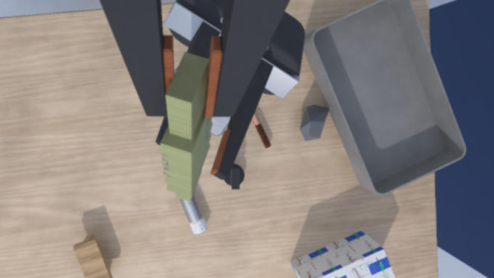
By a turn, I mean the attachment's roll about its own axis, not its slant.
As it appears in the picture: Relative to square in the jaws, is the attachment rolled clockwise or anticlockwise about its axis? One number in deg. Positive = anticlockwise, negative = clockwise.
-19.9
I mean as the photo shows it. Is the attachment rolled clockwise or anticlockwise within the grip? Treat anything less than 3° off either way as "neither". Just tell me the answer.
clockwise
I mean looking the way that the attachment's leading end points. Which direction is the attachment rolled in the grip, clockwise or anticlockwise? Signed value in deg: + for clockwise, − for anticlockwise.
+19.9
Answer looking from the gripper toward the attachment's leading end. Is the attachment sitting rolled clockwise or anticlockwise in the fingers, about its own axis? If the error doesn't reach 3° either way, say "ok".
clockwise
